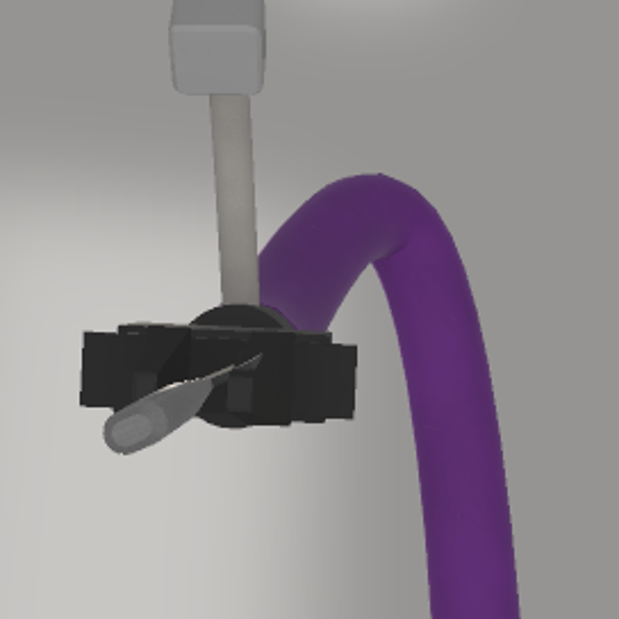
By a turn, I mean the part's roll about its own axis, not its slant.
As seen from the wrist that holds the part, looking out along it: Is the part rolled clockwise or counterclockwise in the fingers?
Clockwise

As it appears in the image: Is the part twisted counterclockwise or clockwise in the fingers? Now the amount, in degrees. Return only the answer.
26° counterclockwise

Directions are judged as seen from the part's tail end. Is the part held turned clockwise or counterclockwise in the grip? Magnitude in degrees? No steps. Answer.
26° clockwise
